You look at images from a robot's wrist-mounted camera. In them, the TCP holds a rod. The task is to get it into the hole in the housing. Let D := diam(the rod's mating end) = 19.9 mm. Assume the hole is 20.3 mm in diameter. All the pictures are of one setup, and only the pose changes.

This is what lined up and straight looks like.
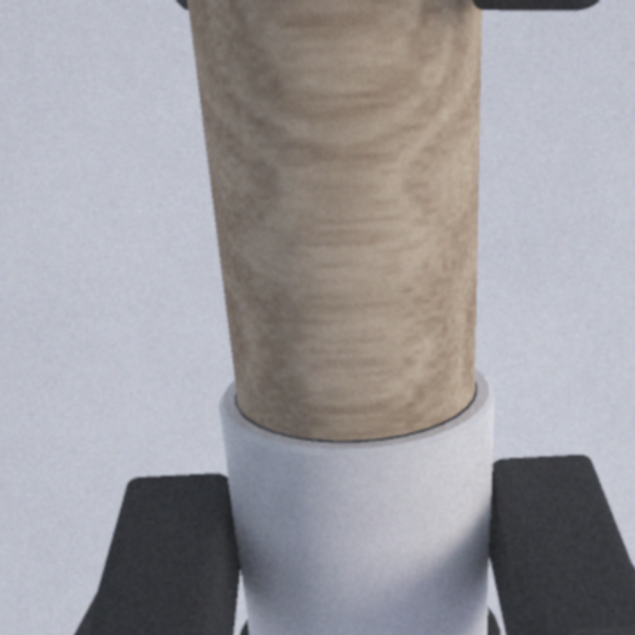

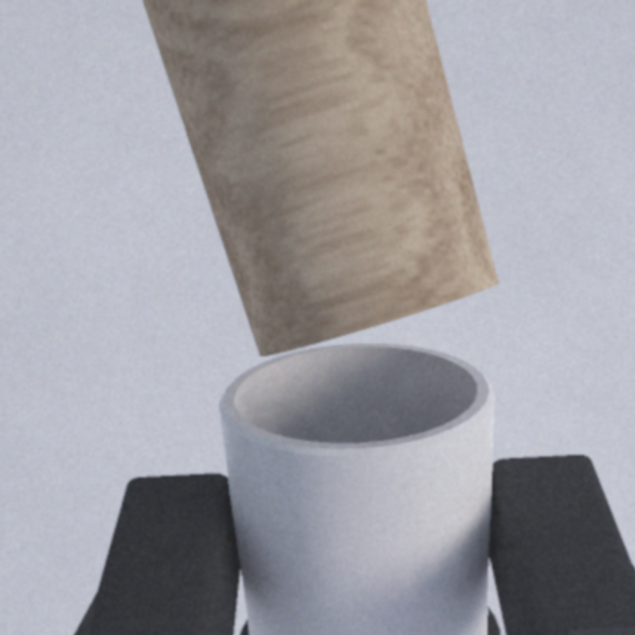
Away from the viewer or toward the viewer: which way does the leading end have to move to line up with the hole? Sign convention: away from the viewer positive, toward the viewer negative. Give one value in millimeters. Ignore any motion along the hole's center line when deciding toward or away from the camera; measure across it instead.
0.5
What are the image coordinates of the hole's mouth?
(356, 389)

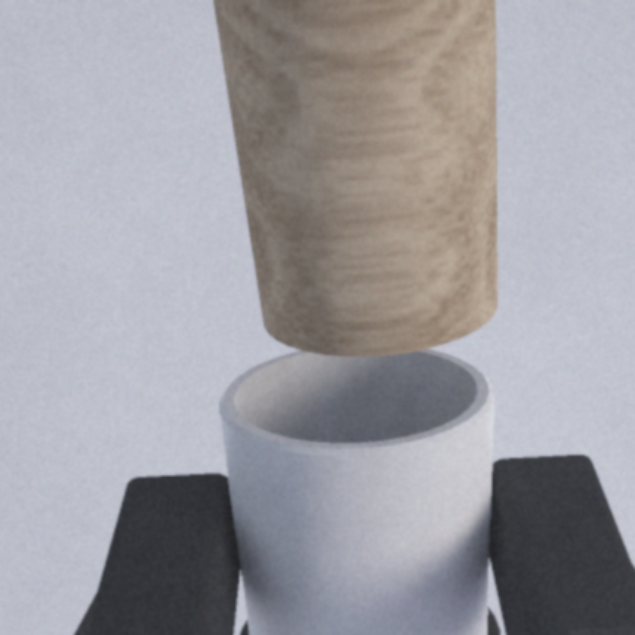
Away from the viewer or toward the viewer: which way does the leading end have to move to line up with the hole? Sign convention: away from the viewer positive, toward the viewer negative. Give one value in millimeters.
-4.2
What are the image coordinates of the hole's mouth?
(356, 389)

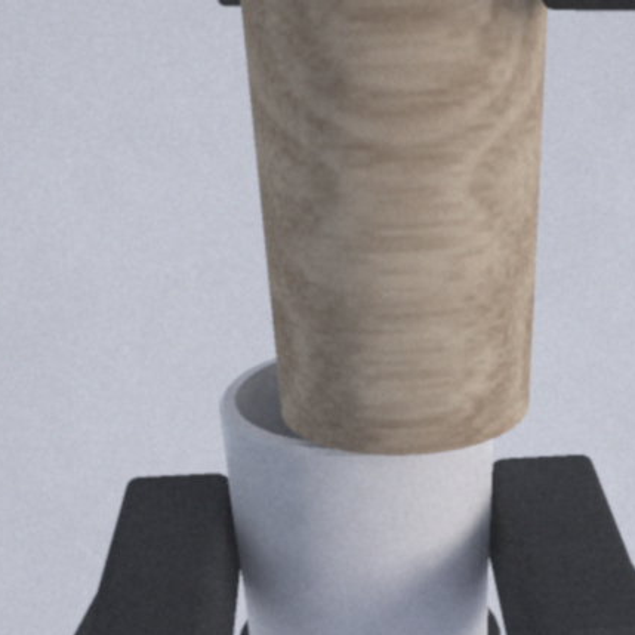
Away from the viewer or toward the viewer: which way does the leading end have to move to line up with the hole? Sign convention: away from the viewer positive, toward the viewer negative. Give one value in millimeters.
3.6
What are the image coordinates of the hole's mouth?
(356, 389)

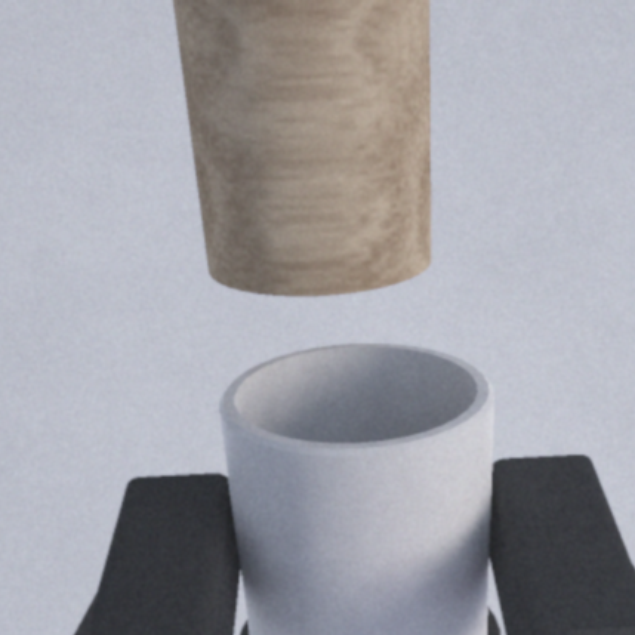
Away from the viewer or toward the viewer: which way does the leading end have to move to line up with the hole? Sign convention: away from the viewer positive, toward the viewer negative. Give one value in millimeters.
-10.8
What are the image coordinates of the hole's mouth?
(356, 389)

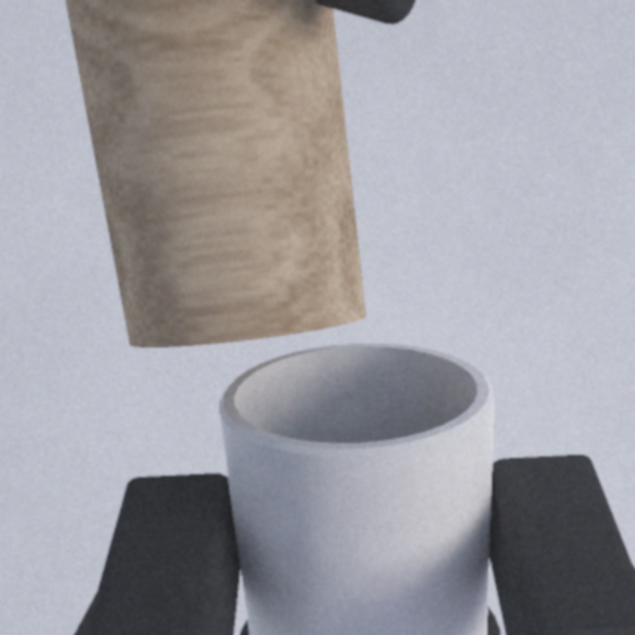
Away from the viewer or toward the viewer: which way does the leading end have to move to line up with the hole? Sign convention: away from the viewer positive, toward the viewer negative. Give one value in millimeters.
-3.8
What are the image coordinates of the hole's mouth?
(356, 389)

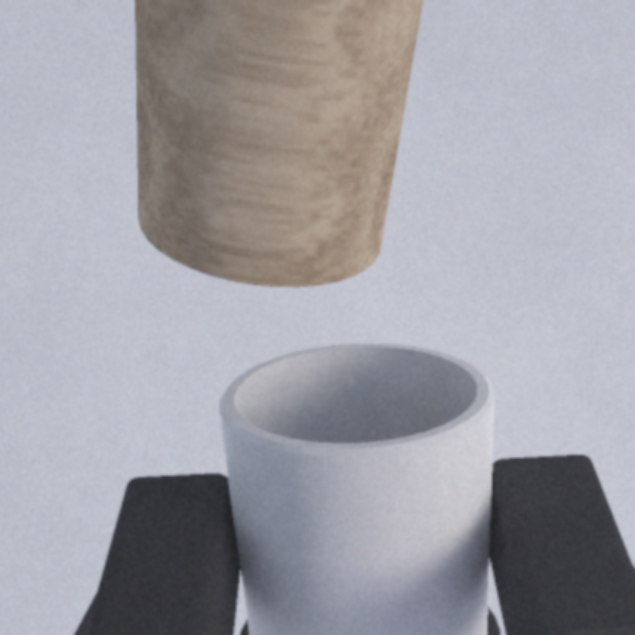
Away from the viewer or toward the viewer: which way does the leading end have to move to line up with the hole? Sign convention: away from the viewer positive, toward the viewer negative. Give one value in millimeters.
-6.4
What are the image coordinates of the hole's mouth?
(356, 389)

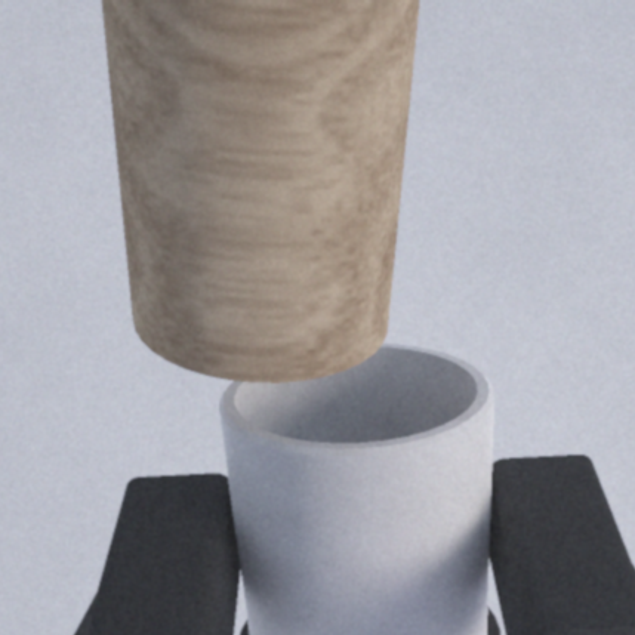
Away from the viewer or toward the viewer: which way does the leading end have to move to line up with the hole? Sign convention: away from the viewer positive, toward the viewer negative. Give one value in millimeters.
0.9
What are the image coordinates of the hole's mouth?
(356, 389)
